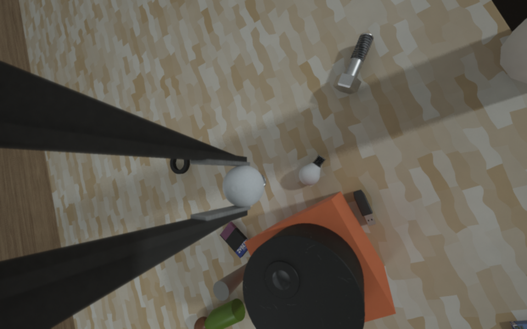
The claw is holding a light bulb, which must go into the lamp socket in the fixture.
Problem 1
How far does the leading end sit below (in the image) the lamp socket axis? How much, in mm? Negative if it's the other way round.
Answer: -67.4

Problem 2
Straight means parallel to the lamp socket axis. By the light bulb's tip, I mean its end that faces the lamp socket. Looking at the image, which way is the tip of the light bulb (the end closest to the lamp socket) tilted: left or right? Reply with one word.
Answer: left

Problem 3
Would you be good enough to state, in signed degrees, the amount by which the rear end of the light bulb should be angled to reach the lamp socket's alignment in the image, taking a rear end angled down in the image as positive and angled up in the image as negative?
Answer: -3.1°
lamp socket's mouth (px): [281, 280]
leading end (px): [258, 181]
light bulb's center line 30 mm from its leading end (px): [241, 186]
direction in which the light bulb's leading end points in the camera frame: [0.31, -0.02, 0.95]
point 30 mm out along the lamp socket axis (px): [264, 303]
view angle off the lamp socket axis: 31.0°
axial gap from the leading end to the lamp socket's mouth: 3.3 mm
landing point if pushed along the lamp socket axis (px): [260, 181]
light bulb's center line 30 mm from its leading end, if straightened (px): [237, 183]
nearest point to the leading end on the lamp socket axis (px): [279, 282]
